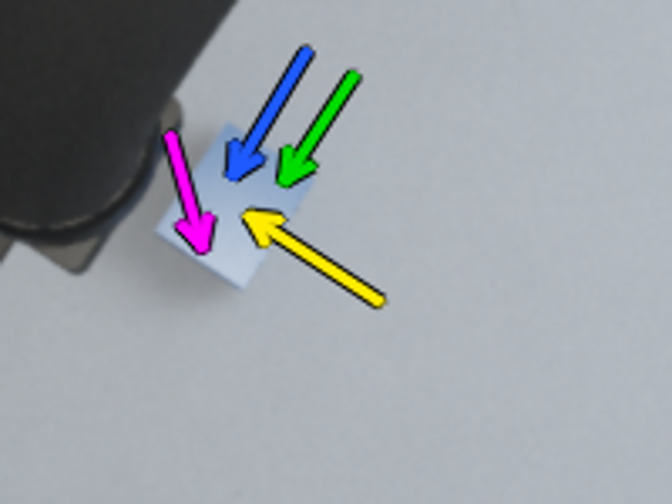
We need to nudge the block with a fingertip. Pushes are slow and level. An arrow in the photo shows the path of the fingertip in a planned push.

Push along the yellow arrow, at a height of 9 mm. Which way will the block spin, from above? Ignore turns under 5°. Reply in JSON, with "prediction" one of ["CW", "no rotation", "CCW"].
{"prediction": "no rotation"}
